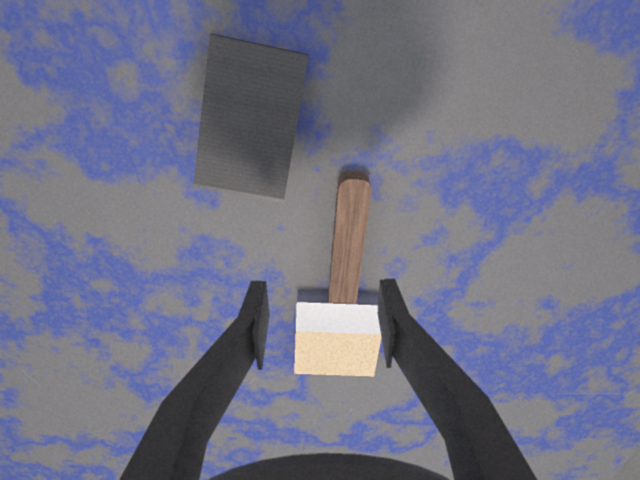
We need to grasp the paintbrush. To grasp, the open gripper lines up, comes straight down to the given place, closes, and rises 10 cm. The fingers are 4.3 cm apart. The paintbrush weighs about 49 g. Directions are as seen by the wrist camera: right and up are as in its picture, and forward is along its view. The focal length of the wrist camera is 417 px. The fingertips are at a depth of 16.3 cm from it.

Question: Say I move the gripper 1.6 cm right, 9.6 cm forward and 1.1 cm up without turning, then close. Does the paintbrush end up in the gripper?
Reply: Yes
